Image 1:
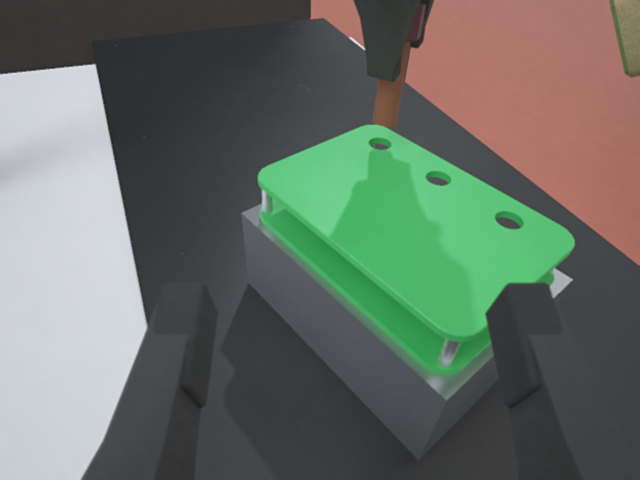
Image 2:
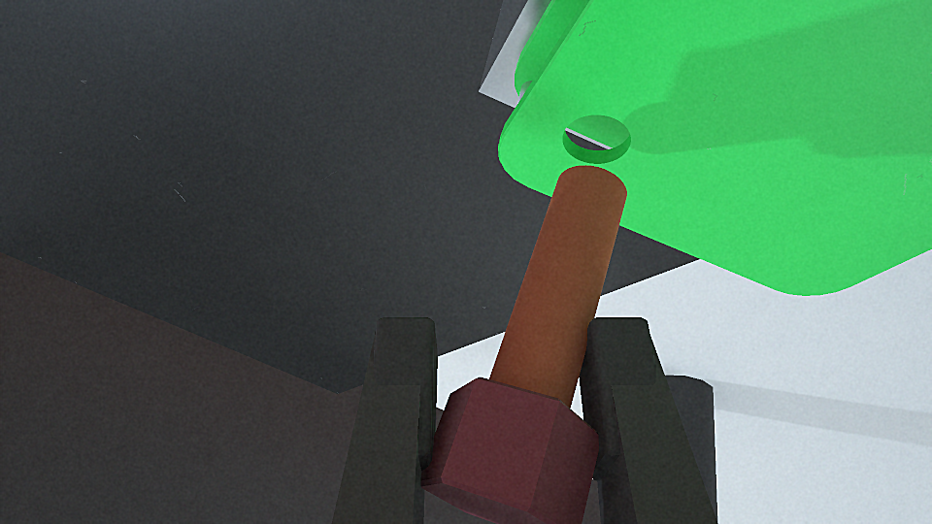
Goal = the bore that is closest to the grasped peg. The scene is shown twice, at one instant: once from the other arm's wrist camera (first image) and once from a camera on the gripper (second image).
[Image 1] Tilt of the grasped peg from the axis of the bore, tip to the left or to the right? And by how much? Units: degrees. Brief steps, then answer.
Tip at (384, 122)
10 mm back along its center line: (387, 102)
If it were straight, that would be at (387, 103)
The difference has a component of 0.1 px to the right
At about 2.11 px/mm, that's 0.1 / 2.11 = 0.0 mm
Its rear end leans asin(0.0 / 10) = 0° that way
Answer: 0°
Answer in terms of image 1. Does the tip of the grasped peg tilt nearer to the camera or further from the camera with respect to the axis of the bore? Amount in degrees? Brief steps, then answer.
If it were straight, the grasped peg would be seen about 62° from end-on
It's seen about 71° from end-on
Its rear end leans 71 - 62 = 9° further from the camera, so its tip points nearer to the camera
Answer: 9° nearer
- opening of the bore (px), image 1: (379, 143)
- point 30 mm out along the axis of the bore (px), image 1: (388, 87)
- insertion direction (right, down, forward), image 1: [-0.04, 0.73, 0.68]
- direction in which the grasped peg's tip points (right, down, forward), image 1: [-0.07, 0.82, 0.57]
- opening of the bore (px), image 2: (596, 140)
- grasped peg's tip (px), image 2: (591, 189)
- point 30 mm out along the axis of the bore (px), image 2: (581, 283)
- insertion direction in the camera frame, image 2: [0.19, -0.82, 0.53]
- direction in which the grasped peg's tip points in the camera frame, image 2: [0.33, -0.81, 0.48]
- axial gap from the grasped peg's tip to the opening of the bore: 12.0 mm
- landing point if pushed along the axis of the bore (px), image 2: (597, 137)
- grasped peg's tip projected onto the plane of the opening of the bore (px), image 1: (381, 144)
